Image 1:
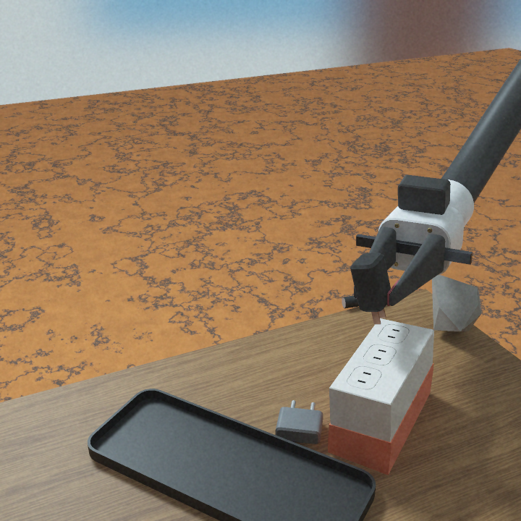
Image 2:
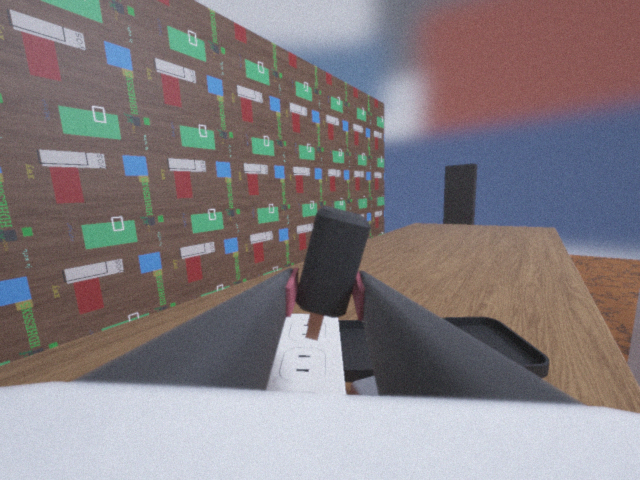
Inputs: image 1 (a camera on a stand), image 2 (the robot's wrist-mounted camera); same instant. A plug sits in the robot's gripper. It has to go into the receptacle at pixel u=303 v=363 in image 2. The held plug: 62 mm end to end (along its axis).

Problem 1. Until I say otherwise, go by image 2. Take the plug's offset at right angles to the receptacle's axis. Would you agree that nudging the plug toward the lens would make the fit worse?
Yes
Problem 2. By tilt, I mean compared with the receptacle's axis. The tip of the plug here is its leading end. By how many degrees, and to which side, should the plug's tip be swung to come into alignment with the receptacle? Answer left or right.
12.4 degrees, right
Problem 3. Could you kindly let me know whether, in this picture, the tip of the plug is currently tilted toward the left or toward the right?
The tip is tilted toward the left.
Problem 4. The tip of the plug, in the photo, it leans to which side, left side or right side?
left
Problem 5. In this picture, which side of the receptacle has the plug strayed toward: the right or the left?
It has strayed toward the right.
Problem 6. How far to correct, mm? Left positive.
4.2 mm
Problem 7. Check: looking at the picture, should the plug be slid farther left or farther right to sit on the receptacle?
Farther left
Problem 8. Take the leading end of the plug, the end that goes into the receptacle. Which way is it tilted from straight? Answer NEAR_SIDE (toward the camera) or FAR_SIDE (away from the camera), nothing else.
FAR_SIDE
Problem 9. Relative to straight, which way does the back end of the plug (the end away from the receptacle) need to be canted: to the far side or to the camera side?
Far side
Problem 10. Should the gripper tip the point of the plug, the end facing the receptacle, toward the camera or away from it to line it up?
Toward the camera
